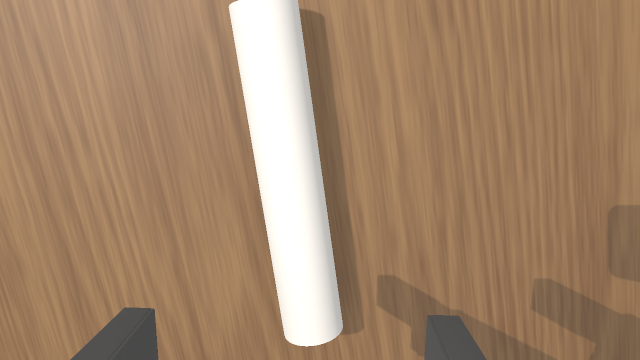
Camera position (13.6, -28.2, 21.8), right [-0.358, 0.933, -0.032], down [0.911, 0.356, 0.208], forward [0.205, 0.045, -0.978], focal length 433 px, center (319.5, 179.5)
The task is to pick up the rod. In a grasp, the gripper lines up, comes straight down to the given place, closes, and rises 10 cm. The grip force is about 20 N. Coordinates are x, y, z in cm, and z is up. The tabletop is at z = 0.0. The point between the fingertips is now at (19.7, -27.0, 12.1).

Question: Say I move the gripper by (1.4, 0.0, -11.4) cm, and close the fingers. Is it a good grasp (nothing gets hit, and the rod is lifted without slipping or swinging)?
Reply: Yes
